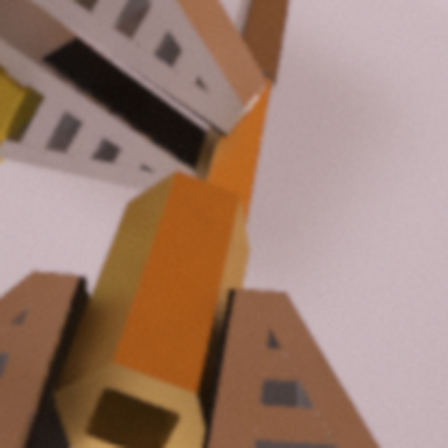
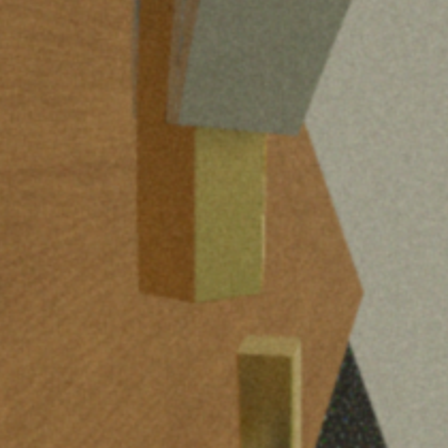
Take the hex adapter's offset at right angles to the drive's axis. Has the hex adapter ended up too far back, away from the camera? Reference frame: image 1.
No
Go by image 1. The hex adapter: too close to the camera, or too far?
Too close
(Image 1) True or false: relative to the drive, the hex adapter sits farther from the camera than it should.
False
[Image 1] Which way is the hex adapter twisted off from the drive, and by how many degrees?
Counterclockwise, 8.9°
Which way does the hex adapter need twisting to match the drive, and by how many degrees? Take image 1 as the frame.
Clockwise, 8.9°
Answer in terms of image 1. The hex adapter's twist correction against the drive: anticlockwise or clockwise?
The twist correction is clockwise.
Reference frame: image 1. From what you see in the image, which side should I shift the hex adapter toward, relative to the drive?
The right
